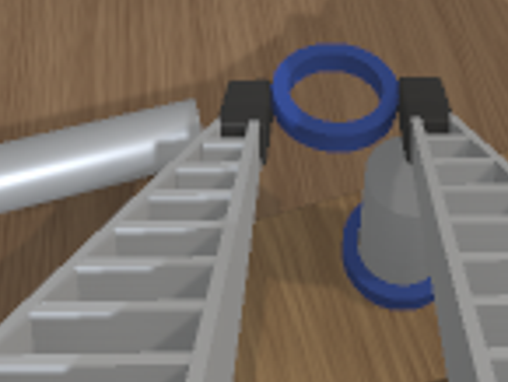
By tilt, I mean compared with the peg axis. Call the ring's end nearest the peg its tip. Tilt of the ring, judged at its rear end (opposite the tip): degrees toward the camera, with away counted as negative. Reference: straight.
-7°
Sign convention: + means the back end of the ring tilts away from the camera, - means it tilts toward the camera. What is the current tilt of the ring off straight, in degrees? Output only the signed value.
+7
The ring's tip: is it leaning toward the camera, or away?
toward
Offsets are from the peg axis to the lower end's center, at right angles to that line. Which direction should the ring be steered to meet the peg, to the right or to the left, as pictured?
It should be steered to the right.
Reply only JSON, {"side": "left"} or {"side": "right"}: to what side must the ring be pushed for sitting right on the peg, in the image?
{"side": "right"}
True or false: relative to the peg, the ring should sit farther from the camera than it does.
False
